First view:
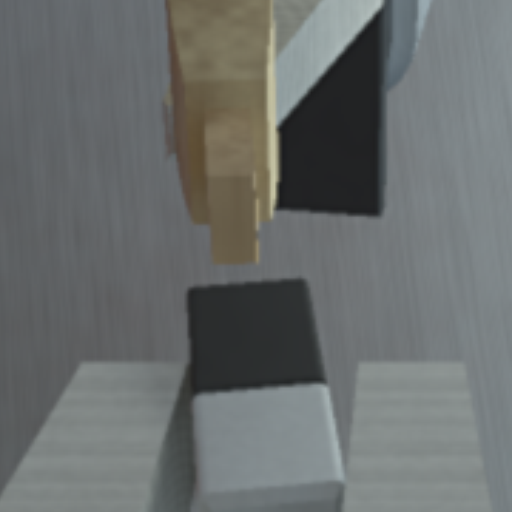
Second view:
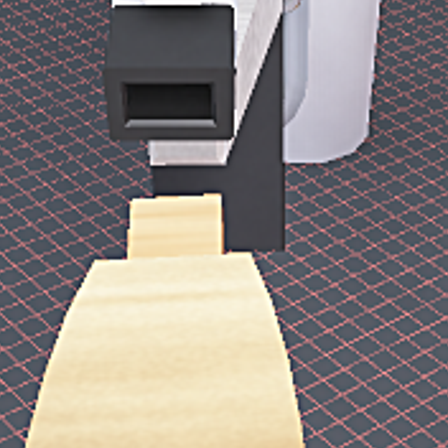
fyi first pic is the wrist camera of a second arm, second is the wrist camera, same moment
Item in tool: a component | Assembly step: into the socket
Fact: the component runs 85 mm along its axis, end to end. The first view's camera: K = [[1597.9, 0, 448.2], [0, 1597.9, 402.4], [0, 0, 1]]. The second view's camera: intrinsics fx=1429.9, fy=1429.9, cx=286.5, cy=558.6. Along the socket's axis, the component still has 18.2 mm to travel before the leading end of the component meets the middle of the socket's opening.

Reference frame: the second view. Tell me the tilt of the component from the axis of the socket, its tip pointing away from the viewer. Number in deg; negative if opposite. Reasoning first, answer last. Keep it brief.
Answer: If it were straight, the component would be seen about 35° from end-on
It's seen about 34° from end-on
Its tail end leans 35 - 34 = 1° toward the viewer, so its tip points away from the viewer
Answer: 1
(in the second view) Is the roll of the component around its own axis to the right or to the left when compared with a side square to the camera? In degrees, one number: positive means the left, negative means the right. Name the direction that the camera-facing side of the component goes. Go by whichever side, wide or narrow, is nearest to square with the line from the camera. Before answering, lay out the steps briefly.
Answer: Across its tip, its midline runs from (135, 215) to (220, 211)
Square to the camera, that would run from (135, 211) to (220, 215)
So it's rolled about 7° to the left
Answer: 7
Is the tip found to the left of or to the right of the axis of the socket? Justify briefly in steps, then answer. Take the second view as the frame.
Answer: Tip at (178, 213), socket at (169, 104)
Gap along the axis ≈ 18.2 mm
Pushed straight in, it lands at (186, 107)
Its miss has a component of 17.4 px to the right
Scale that way ≈ 9.9 px/mm
Offset = 17.4 / 9.9 = 1.8 mm
Answer: Right
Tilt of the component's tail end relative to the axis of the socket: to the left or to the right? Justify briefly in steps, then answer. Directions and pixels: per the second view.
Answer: Tip at (178, 213)
30 mm back along its center line: (172, 430)
If it were straight, that would be at (160, 436)
The difference has a component of 11.1 px to the right
At about 12.67 px/mm, that's 11.1 / 12.67 = 0.9 mm
Its tail end leans asin(0.9 / 30) = 2° that way, so its tip points to the left
Answer: Right
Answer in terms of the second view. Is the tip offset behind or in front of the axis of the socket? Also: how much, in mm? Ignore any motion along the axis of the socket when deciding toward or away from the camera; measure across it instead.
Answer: Behind, 0.1 mm
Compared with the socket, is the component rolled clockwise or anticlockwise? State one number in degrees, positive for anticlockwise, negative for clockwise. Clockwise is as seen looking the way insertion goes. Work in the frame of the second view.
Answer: 2
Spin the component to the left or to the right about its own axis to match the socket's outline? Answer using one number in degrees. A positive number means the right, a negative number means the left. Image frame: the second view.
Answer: 2
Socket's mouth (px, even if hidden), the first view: (253, 362)
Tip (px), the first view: (233, 220)
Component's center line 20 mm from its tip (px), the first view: (226, 110)
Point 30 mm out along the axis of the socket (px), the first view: (231, 175)
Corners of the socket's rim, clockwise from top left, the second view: (125, 87), (210, 86), (212, 122), (129, 122)
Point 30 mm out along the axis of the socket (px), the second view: (151, 289)
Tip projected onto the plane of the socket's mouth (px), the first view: (247, 341)
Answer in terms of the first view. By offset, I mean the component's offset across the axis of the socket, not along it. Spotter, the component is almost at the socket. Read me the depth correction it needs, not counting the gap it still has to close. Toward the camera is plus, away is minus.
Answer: -1.7 mm
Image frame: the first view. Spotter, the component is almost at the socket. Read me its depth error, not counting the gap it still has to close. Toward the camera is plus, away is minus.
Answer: +1.7 mm
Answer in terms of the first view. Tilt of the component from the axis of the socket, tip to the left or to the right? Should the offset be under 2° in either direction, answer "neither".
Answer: neither
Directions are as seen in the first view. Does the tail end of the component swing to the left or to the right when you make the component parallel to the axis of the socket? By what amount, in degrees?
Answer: Left, 1°
